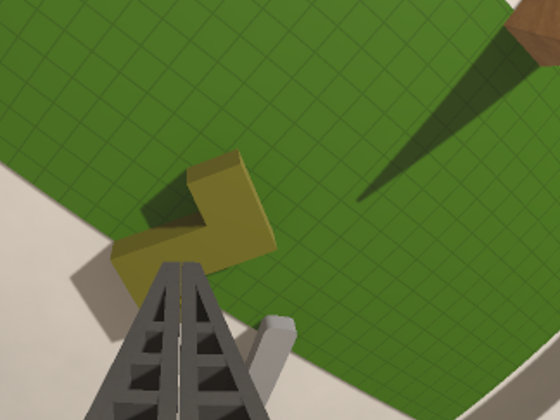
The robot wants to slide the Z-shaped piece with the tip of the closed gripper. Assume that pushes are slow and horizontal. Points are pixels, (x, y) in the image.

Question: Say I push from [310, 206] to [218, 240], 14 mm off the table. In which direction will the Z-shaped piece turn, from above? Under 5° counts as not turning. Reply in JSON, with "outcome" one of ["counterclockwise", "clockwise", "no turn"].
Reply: {"outcome": "no turn"}
